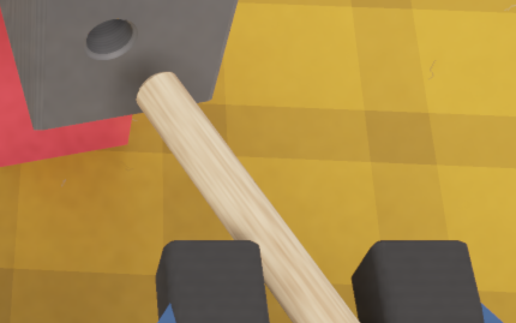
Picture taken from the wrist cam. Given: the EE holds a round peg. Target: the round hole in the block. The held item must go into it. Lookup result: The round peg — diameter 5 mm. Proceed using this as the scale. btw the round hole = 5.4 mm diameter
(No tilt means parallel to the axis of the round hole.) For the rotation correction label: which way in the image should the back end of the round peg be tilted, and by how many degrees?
Left, 14°

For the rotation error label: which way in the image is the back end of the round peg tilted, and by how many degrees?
Right, 14°

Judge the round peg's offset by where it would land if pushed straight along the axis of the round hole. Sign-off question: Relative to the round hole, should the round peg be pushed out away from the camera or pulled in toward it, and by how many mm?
In toward the camera, 1.7 mm

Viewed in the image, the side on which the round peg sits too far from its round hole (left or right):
Right

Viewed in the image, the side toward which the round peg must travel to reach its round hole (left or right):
Left

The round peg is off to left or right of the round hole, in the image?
Right
